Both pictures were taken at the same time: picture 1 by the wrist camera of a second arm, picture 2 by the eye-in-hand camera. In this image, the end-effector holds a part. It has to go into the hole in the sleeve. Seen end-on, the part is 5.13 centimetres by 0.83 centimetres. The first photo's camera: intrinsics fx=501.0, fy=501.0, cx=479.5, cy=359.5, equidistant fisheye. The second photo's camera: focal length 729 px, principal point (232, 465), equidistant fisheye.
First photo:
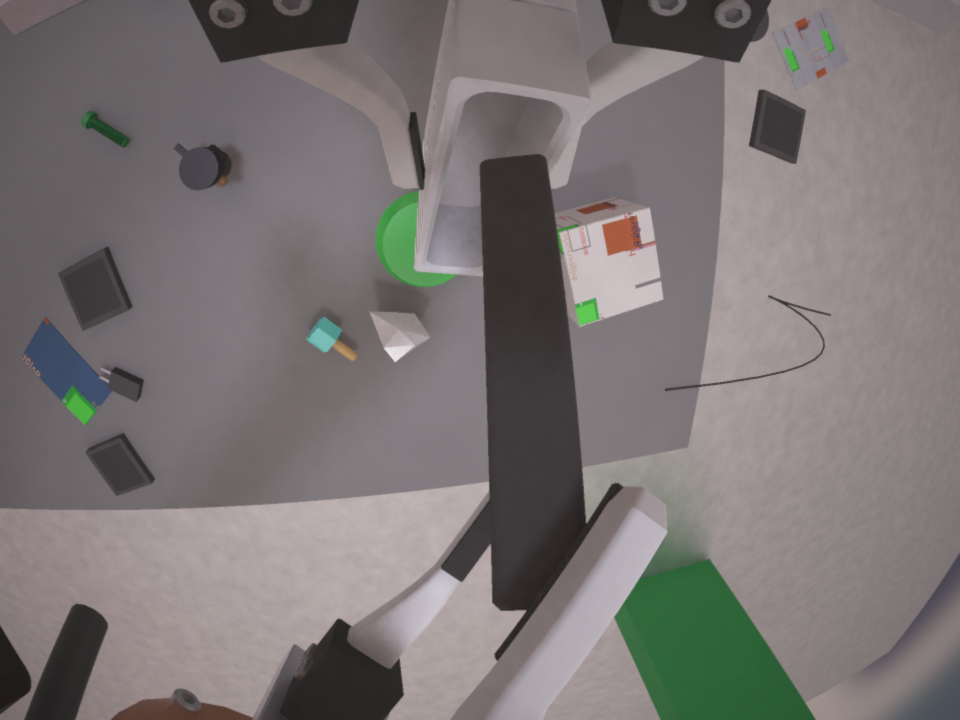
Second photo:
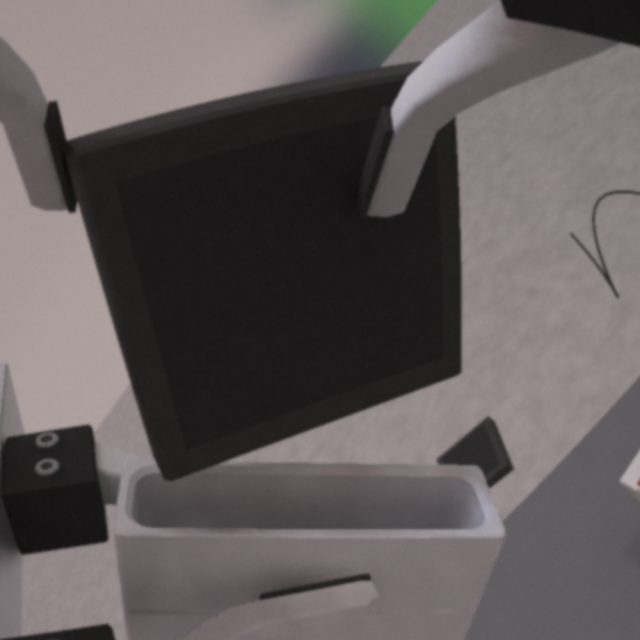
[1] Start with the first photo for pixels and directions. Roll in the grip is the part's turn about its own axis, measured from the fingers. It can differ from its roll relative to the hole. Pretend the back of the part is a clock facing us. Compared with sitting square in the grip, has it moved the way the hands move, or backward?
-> It has moved backward, 20°.
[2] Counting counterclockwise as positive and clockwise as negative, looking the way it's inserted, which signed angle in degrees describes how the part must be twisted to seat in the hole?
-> -20°
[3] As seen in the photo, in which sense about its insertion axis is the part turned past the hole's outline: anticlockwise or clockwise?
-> anticlockwise
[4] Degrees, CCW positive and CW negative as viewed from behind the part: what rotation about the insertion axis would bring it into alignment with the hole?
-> -20°
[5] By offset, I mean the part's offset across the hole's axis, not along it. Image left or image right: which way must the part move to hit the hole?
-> Image left
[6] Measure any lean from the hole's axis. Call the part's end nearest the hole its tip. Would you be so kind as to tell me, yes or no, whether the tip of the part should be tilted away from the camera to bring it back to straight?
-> No
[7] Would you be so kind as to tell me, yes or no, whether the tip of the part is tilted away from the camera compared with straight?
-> Yes
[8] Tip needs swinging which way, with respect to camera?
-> Toward the camera.
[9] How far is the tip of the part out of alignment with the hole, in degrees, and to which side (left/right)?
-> 2 degrees, left
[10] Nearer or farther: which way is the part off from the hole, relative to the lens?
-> Farther
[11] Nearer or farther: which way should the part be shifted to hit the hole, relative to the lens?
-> Nearer
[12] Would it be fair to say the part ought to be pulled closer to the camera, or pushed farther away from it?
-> pulled
